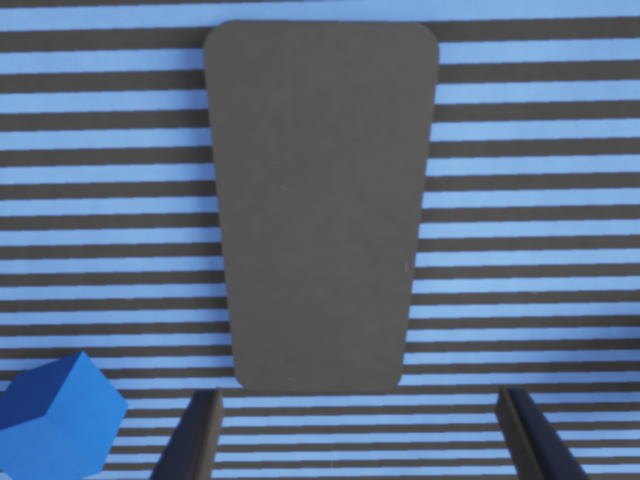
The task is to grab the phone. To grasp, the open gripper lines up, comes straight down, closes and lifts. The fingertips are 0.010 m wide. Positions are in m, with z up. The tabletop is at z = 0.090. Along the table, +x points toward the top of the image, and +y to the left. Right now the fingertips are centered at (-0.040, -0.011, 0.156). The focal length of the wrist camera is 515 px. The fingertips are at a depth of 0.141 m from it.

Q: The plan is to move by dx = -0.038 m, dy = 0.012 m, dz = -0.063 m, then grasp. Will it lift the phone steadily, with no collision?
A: Yes.
